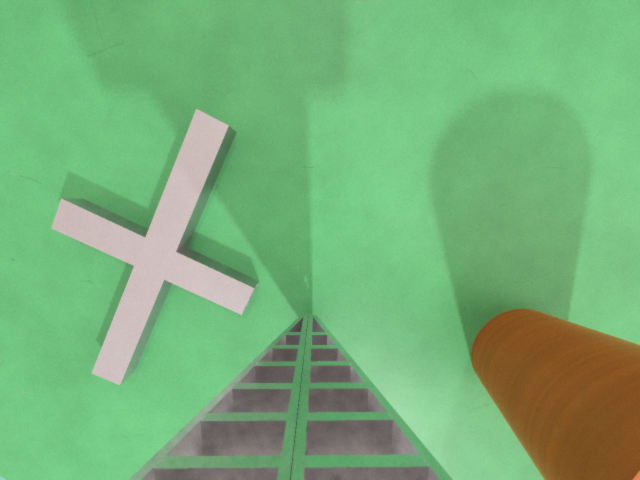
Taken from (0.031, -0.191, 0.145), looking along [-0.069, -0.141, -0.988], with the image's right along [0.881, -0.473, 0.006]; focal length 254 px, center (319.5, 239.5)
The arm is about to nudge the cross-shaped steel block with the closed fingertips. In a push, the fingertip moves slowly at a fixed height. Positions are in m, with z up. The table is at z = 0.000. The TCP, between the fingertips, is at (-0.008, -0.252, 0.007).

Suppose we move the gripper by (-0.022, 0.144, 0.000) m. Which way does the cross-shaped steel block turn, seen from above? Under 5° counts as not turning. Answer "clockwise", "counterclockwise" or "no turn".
counterclockwise

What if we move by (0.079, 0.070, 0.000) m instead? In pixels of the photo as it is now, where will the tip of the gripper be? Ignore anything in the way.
(376, 147)
